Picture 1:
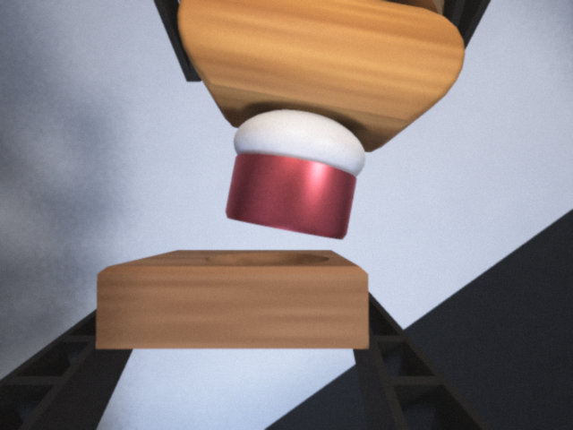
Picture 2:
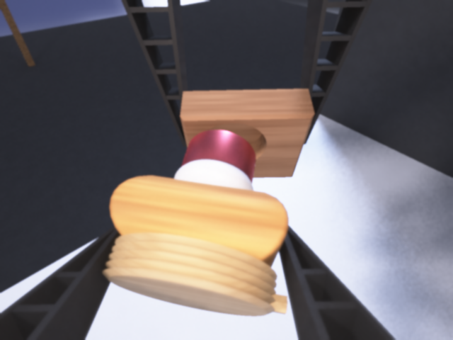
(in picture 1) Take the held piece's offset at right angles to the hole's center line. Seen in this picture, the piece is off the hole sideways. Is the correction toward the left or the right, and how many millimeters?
Toward the left, 5 mm
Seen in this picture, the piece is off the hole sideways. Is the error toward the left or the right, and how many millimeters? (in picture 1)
Toward the right, 5 mm
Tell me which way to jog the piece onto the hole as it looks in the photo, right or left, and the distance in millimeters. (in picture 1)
Left, 5 millimeters
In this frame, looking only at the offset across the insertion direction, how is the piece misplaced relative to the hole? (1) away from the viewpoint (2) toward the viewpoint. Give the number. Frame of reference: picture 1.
2
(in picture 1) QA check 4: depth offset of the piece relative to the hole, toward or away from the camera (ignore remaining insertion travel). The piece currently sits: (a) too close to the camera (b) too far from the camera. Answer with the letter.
a
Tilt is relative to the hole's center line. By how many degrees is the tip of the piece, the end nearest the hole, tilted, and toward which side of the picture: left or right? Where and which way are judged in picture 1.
11° to the left
